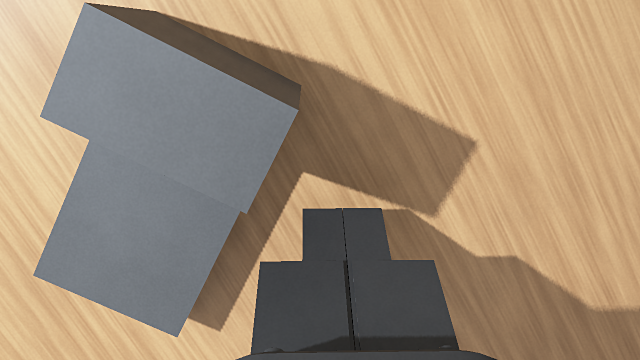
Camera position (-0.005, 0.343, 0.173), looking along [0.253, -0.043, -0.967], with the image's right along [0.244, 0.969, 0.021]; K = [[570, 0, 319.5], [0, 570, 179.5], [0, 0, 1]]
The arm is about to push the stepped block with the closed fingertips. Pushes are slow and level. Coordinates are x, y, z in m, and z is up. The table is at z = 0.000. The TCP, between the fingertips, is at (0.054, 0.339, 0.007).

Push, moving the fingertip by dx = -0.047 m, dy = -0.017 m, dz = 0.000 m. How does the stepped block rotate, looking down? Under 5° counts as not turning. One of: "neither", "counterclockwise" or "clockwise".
counterclockwise

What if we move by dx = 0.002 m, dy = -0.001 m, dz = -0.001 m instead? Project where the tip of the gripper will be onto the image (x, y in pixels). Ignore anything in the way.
(340, 234)

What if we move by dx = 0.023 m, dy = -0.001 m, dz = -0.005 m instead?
(354, 287)
